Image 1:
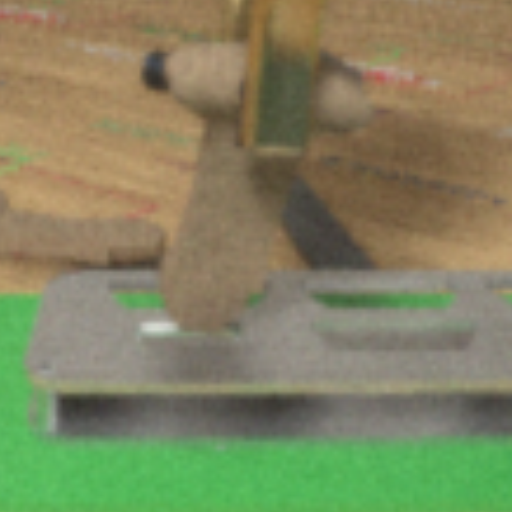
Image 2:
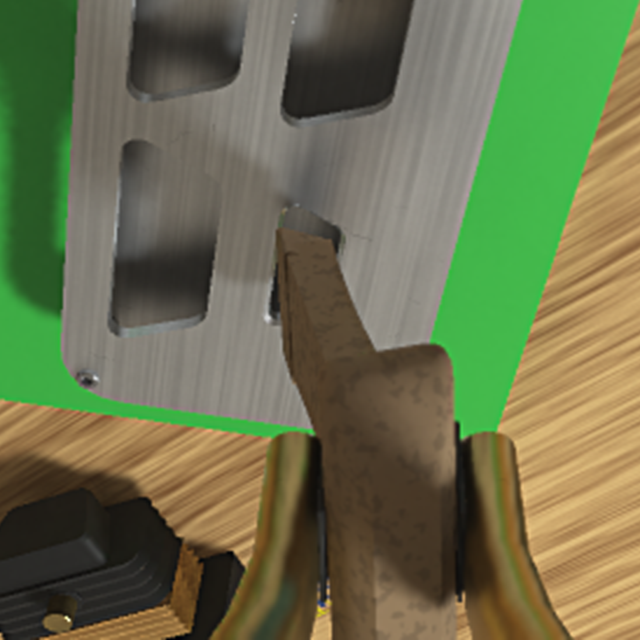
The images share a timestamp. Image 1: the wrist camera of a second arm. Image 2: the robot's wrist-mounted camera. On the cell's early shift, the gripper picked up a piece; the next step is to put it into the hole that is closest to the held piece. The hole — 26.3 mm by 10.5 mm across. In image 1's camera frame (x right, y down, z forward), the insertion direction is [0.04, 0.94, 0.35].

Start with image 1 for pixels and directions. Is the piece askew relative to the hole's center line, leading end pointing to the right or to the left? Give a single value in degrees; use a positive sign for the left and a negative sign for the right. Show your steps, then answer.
Leading end at (197, 326)
30 mm back along its center line: (228, 226)
If it were straight, that would be at (197, 210)
The difference has a component of 30.5 px to the right
At about 4.25 px/mm, that's 30.5 / 4.25 = 7.2 mm
Its back end leans asin(7.2 / 30) = 14° that way, so its leading end points to the left
=> 14
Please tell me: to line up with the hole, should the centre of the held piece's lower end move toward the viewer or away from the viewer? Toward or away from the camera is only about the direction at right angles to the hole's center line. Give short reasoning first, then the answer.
Image 1: leading end at (197, 326), hole at (188, 335)
Image 2: leading end at (295, 265), hole at (304, 270)
Let g be the gap along the axis, d the offset away from image 1's camera, and s the offset to the right in image 1
s ≈ 2.2 mm
In image 1 it looks 2.3 mm out along the axis: 0.91 g + 0.42 d = 2.3
In image 2 it looks -1.8 mm across the axis (right is positive): -1.0 d + 0.05 s = -1.8
Solving: g = 1.6 mm, d = 1.9 mm
=> Toward
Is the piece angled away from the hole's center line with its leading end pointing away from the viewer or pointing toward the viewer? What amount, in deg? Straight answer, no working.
13° away
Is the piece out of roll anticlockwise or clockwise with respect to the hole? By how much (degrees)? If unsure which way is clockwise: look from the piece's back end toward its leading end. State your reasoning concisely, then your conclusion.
Across its leading end, its midline runs from (172, 324) to (222, 328)
Matched to the hole, that would run from (172, 321) to (222, 331)
So it's rolled about 11° anticlockwise
=> 11° anticlockwise
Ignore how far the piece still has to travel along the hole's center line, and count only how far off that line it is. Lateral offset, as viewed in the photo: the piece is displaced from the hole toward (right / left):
Right
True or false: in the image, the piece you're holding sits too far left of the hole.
False
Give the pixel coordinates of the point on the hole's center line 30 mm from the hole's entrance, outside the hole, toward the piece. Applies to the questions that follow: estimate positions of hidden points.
(188, 219)
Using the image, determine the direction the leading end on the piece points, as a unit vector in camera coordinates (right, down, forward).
[-0.18, 0.80, 0.57]
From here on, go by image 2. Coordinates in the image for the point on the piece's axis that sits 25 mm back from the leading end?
(323, 340)
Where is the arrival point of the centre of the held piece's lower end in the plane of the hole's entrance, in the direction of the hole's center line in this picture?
(296, 259)
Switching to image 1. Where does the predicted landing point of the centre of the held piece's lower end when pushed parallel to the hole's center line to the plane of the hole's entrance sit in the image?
(197, 332)
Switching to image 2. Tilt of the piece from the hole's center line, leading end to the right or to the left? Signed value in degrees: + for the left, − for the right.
14
